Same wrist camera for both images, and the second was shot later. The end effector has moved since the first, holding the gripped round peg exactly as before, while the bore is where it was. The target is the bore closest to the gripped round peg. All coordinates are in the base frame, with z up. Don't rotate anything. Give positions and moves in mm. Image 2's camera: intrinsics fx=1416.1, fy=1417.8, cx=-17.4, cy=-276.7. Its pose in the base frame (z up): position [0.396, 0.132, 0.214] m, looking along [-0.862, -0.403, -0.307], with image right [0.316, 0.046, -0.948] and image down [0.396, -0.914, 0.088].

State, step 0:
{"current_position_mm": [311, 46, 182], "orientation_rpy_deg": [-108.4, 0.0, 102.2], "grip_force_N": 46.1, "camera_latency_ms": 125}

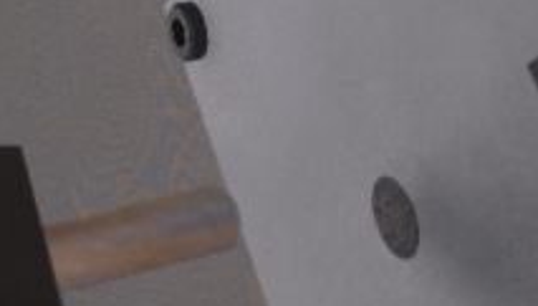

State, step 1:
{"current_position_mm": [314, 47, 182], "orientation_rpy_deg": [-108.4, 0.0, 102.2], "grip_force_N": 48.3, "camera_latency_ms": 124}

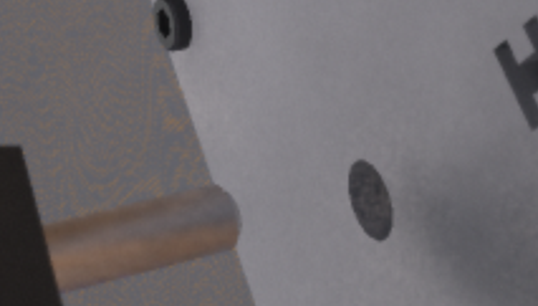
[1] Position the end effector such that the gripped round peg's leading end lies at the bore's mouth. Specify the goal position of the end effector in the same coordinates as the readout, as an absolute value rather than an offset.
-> [317, 49, 171]
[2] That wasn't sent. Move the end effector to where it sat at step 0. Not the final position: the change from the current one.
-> [-3, -1, 0]
